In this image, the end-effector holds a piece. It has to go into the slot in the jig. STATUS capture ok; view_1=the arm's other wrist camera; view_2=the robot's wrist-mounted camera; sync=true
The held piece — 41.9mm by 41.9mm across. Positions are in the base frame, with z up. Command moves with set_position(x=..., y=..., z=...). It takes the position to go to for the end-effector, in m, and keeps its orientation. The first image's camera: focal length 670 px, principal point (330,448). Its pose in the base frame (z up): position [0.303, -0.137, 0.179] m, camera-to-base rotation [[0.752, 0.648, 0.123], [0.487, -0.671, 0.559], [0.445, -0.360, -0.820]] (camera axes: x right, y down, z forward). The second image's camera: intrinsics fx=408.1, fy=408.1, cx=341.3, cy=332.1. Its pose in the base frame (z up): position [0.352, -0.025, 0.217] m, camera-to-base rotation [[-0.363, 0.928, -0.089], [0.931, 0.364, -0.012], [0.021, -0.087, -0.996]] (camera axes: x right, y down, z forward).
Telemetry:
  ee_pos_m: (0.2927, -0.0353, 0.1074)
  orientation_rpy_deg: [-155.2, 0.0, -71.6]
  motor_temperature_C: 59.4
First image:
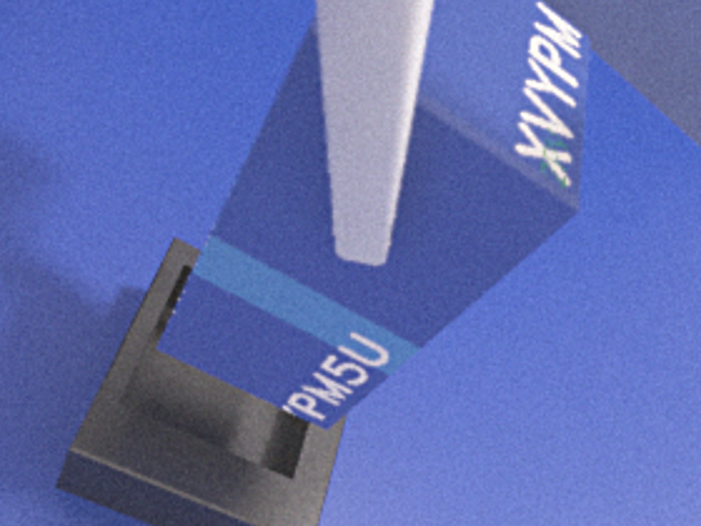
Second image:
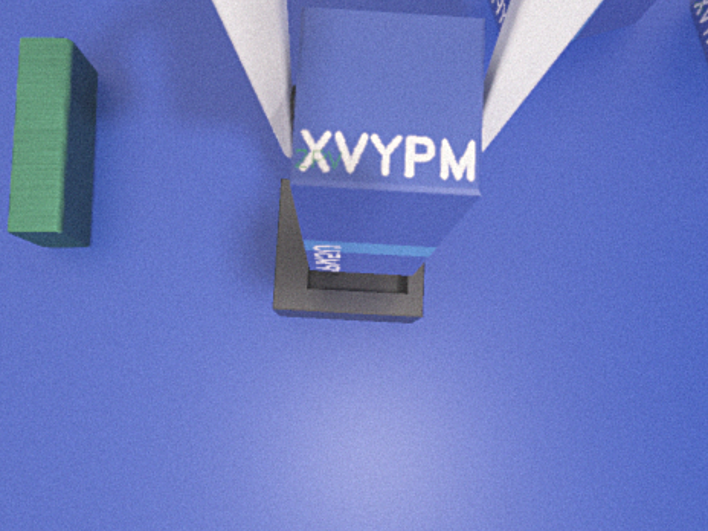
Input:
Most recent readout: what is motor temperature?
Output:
59.4 C
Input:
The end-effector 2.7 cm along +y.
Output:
set_position(x=0.2927, y=-0.0083, z=0.1074)
